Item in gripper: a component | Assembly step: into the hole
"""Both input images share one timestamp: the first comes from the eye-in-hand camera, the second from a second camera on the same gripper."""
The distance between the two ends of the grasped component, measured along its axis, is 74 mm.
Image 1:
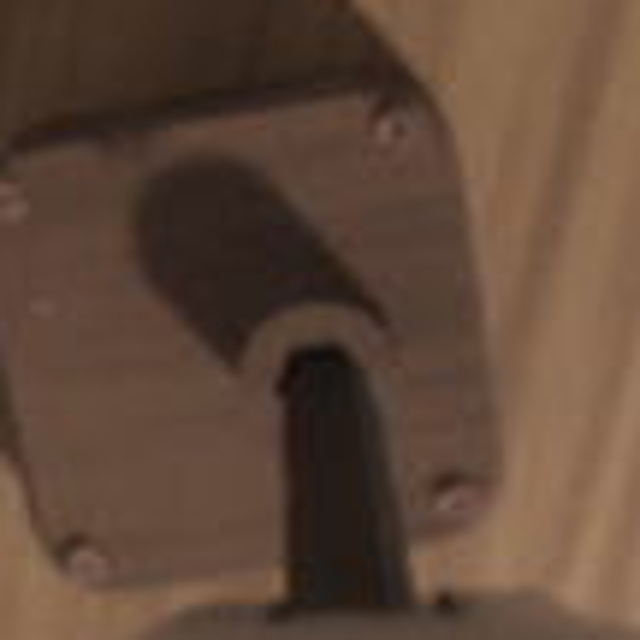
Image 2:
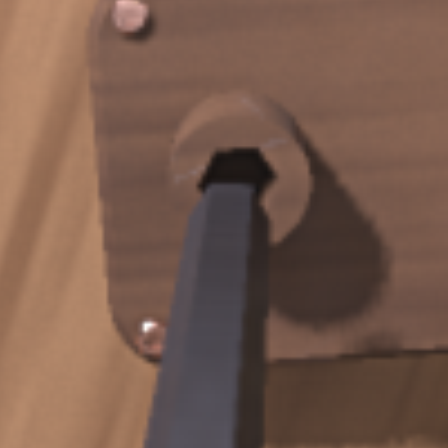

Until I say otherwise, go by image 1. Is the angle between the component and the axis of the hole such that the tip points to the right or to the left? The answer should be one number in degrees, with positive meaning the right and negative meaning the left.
-2
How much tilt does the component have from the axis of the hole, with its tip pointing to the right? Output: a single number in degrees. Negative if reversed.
-2
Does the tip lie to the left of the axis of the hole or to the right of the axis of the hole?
right
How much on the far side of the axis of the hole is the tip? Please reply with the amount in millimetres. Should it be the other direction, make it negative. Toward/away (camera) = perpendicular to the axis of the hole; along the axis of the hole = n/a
-1.1
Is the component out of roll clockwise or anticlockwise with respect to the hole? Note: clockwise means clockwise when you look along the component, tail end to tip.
clockwise
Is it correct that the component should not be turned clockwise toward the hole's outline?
Yes
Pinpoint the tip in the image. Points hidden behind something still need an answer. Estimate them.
[329, 399]
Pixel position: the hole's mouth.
[320, 384]
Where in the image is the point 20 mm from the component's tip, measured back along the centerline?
[336, 468]
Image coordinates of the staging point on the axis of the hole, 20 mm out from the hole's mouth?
[318, 451]
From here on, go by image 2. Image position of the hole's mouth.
[239, 183]
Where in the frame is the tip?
[230, 216]
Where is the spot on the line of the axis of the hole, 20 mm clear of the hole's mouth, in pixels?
[239, 245]
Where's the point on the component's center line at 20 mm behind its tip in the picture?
[221, 290]
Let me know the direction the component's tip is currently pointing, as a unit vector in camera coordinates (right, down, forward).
[0.01, -0.16, 0.99]
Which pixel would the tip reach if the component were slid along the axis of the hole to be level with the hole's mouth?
[230, 192]
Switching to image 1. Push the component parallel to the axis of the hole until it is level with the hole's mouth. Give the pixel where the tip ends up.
[329, 373]
